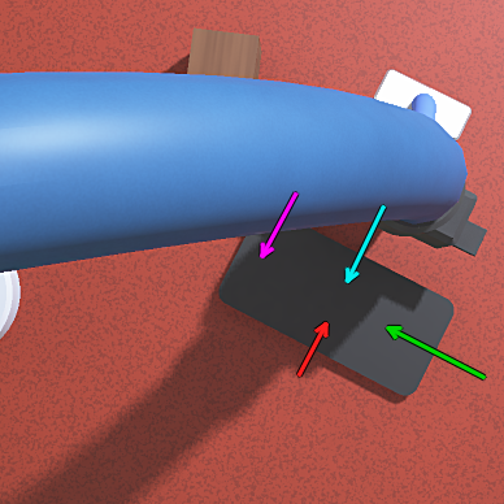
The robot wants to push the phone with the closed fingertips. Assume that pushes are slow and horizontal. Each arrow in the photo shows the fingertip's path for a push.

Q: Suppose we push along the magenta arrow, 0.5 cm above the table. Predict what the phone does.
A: It slides, and turns counterclockwise by about 20° (seen from above).
